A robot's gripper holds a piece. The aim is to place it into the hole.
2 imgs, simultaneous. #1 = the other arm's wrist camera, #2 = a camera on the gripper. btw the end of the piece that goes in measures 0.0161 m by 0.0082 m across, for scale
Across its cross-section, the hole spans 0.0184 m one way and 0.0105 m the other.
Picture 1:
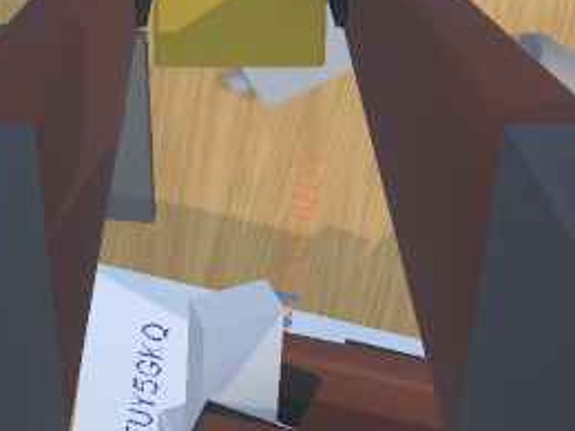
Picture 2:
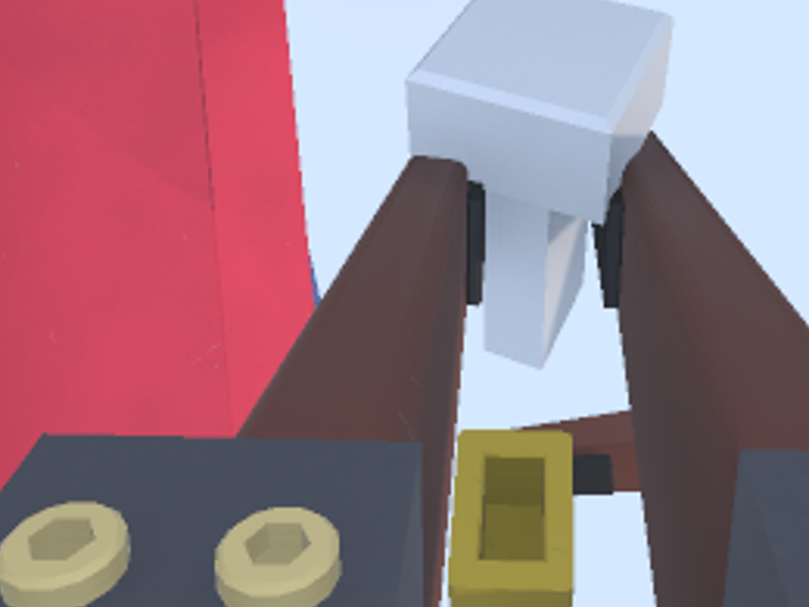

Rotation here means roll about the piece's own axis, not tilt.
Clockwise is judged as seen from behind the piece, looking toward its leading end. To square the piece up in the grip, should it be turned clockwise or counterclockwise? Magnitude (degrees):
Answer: 21.7° counterclockwise
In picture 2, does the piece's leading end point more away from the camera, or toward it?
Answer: away
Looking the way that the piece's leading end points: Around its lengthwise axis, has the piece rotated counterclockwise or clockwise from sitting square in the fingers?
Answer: clockwise
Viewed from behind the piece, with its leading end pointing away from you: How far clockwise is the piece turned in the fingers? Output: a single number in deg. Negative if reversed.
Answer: 21.7
